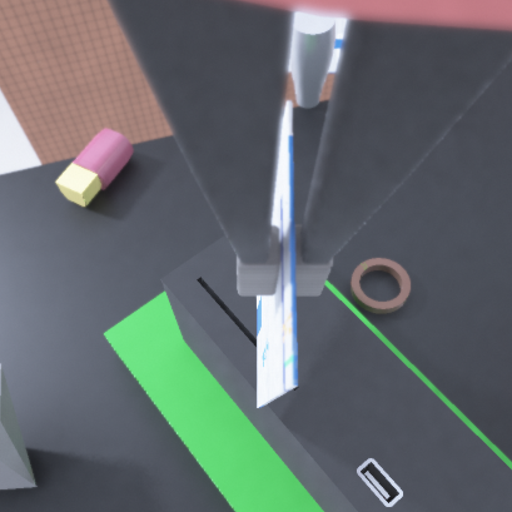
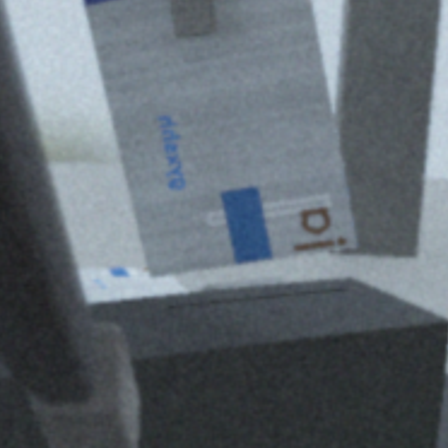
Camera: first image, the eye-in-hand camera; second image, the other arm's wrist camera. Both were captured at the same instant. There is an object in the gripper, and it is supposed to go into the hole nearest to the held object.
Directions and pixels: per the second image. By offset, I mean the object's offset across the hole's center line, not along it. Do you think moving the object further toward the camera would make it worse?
Yes
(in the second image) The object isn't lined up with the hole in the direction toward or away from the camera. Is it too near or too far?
Too near
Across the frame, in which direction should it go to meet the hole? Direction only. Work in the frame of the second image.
right
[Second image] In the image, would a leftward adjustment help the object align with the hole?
No
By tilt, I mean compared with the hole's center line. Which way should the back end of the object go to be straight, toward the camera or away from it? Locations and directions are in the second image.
Away from the camera, by 4°.
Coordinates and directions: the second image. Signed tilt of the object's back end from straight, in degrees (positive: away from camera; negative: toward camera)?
-4°
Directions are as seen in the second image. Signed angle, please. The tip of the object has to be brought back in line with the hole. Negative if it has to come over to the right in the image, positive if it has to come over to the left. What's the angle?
15°
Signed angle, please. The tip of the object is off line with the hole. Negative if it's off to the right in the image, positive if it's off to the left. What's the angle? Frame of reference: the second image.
-15°
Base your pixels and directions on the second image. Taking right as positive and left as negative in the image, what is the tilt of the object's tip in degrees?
15°
